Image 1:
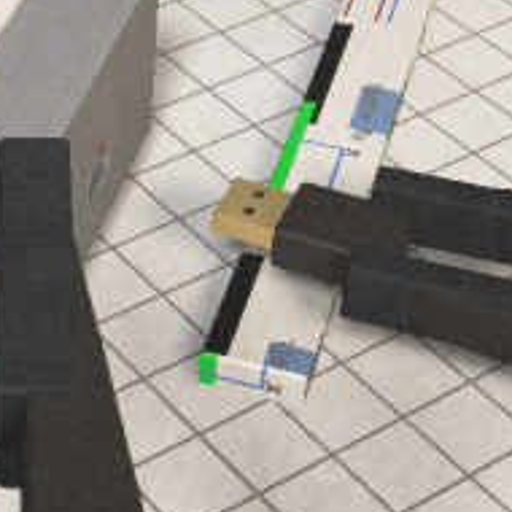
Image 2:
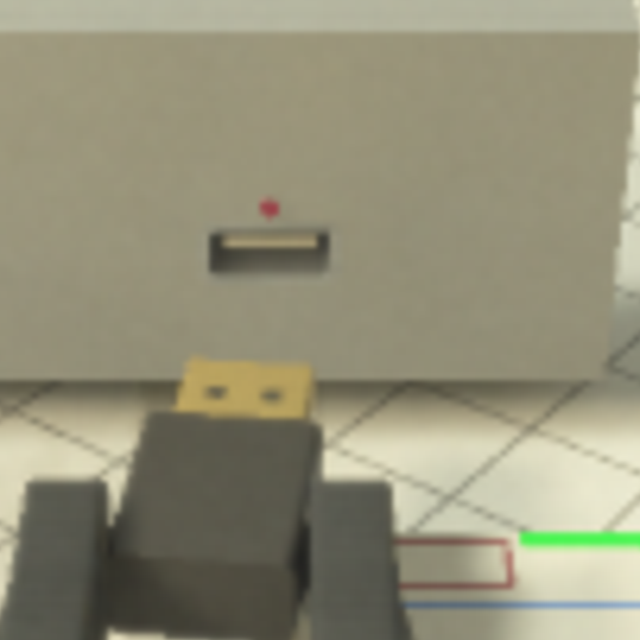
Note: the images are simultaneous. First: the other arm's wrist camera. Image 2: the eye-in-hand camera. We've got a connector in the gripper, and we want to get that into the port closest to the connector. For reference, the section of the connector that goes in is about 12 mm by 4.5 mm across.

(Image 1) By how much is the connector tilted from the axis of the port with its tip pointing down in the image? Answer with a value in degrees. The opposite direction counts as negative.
-4
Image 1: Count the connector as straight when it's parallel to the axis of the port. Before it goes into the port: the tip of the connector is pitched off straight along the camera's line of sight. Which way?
Away from the lens
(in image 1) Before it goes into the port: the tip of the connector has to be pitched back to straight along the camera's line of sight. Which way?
Toward the lens
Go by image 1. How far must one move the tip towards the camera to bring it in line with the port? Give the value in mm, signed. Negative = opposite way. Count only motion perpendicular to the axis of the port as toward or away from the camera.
-1
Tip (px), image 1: [223, 203]
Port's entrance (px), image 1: [99, 170]
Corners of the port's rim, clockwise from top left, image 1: [110, 139], [109, 162], [88, 201], [89, 179]
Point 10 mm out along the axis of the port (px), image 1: [151, 181]
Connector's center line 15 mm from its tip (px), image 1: [301, 227]
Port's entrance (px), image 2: [269, 253]
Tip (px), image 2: [251, 380]
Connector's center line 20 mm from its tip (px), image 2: [222, 505]
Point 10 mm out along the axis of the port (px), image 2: [268, 302]
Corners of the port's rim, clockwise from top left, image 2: [208, 231], [330, 231], [330, 275], [209, 275]
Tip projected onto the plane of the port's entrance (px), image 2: [255, 254]
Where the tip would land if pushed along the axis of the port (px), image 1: [97, 175]
